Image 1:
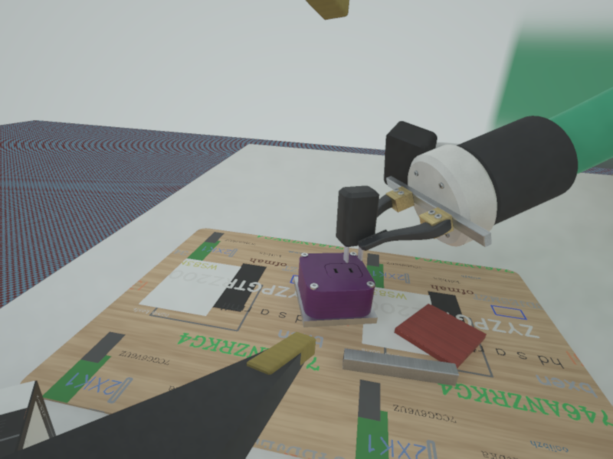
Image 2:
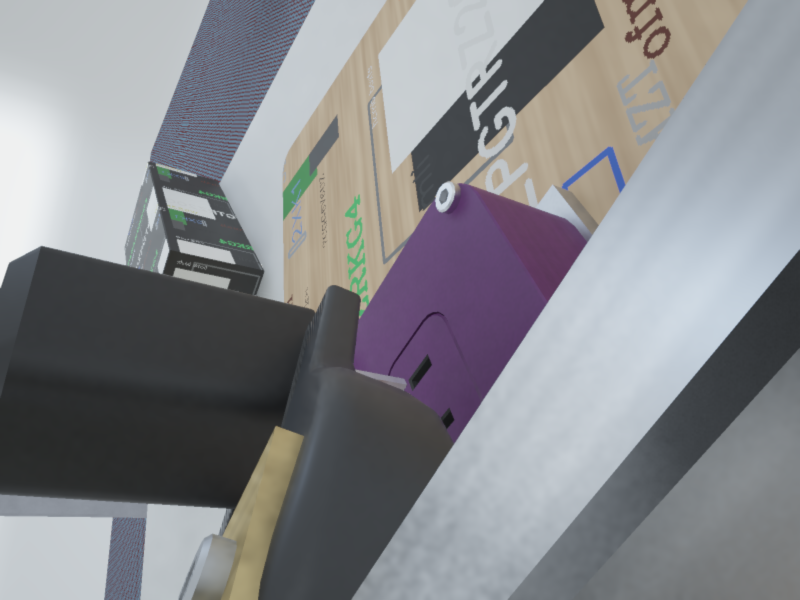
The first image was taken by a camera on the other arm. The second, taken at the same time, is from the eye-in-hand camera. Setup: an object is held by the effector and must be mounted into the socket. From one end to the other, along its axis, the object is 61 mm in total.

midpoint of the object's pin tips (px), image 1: (352, 260)
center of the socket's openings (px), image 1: (343, 270)
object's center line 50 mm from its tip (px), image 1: (357, 202)
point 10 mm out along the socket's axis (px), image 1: (344, 259)
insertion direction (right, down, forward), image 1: [-0.06, 0.91, 0.41]
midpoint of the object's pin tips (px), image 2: (410, 421)
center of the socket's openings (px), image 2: (430, 398)
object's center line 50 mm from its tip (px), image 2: (82, 371)
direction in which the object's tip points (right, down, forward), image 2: [0.84, 0.22, 0.49]
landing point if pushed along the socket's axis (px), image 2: (450, 425)
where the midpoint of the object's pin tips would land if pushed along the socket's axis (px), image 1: (351, 268)
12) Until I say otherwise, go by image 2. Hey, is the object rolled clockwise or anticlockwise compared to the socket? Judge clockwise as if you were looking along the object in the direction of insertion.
anticlockwise
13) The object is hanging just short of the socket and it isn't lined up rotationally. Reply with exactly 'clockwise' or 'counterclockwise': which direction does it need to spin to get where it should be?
clockwise
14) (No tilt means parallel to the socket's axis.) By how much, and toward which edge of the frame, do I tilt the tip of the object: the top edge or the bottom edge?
2° toward the top edge
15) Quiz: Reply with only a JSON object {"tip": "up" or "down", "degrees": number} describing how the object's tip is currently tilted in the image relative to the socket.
{"tip": "down", "degrees": 2}
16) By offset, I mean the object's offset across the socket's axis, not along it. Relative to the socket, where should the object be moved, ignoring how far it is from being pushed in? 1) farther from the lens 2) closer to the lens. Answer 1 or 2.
1
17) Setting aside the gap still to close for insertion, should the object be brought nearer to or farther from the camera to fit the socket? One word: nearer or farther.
farther
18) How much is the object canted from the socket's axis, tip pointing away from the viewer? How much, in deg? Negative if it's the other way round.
-1
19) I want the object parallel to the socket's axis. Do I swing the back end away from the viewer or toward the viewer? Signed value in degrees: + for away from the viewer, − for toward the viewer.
-1
